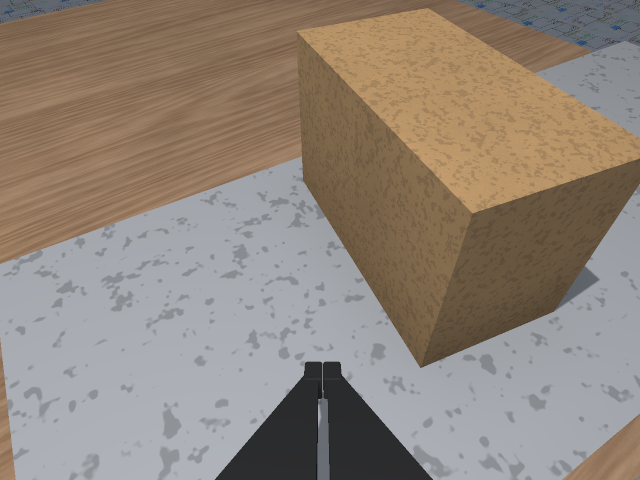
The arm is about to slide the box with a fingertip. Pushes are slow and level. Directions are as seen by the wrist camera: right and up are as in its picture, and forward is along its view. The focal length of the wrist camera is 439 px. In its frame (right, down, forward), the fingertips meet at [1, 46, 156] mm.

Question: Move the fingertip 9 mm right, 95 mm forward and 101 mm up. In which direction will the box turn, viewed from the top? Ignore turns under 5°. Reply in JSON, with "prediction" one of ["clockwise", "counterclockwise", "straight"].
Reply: {"prediction": "clockwise"}

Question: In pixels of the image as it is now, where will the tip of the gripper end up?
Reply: [337, 143]

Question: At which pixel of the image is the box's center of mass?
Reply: [424, 170]

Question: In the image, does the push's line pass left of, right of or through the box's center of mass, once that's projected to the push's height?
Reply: Left of it

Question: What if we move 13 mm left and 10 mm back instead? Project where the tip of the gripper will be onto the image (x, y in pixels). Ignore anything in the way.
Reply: [283, 380]

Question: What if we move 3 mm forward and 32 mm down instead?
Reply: [322, 455]

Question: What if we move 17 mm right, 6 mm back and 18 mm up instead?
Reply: [373, 321]

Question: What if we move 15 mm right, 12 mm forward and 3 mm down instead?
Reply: [361, 368]

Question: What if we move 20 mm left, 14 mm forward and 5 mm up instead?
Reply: [270, 346]

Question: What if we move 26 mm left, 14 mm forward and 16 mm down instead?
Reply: [256, 401]
